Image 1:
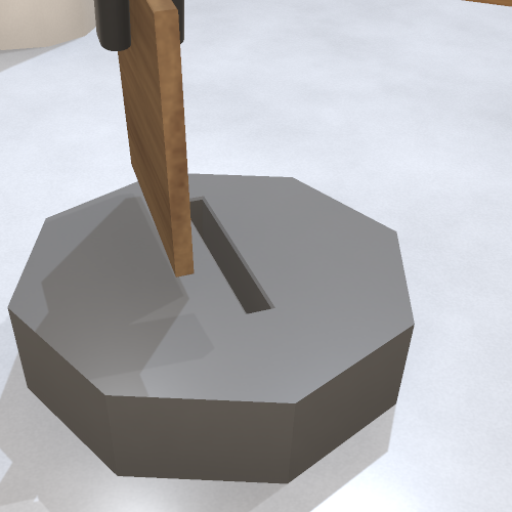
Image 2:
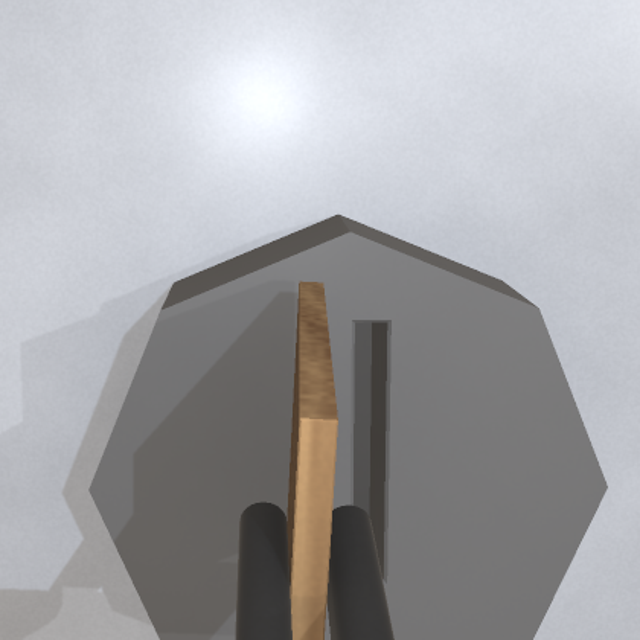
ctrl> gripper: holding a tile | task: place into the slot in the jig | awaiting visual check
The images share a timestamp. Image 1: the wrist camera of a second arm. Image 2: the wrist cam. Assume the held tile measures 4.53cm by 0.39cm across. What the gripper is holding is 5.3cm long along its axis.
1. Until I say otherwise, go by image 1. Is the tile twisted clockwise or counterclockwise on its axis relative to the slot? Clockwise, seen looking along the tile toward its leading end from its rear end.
clockwise
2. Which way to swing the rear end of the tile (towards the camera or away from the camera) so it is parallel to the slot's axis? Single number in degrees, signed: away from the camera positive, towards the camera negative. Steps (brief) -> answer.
If it were straight, the tile would be seen about 59° from end-on
It's seen about 55° from end-on
Its rear end leans 59 - 55 = 4° towards the camera, so its leading end points away from the camera
Final answer: 4
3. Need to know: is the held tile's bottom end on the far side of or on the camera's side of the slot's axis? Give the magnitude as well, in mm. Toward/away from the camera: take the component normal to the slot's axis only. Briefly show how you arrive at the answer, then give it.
Image 1: leading end at [160, 215], slot at [222, 249]
Image 2: leading end at [304, 413], slot at [369, 455]
Let g be the gap along the axis, d the offset away from image 1's camera, and s the offset to the right in image 1
s ≈ -13.9 mm
In image 1 it looks 7.6 mm out along the axis: 0.84 g + 0.55 d + 0.03 s = 7.6
In image 2 it looks -9.3 mm out along the axis: 0.41 g - 0.77 d + 0.5 s = -9.3
Solving: g = 5.6 mm, d = 6.0 mm
Final answer: far side, 6.0 mm
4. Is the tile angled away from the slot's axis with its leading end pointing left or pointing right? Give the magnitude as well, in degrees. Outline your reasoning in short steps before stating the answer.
Leading end at [160, 215]
30 mm back along its center line: [147, 87]
If it were straight, that would be at [151, 82]
The difference has a component of 3.6 px left
At about 5.05 px/mm, that's 3.6 / 5.05 = 0.7 mm
Its rear end leans asin(0.7 / 30) = 1° that way, so its leading end points right
Final answer: right, 1°
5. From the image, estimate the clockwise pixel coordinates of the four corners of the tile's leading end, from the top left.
[131, 165], [146, 162], [194, 274], [175, 278]
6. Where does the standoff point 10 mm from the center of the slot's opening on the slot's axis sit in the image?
[222, 210]
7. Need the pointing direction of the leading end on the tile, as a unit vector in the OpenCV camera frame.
[0.00, 0.67, 0.75]
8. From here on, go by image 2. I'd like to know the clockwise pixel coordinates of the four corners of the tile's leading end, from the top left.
[299, 281], [323, 282], [308, 538], [286, 537]
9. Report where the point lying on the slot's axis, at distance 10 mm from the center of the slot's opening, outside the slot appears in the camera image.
[377, 480]
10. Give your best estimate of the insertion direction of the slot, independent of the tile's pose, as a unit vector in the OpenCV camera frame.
[0.00, -0.15, 0.99]
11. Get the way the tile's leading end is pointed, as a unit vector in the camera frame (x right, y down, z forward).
[0.04, -0.20, 0.98]
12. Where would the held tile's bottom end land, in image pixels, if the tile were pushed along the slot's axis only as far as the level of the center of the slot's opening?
[302, 402]
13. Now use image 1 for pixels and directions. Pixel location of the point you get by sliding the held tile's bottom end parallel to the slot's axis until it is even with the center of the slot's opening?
[161, 236]
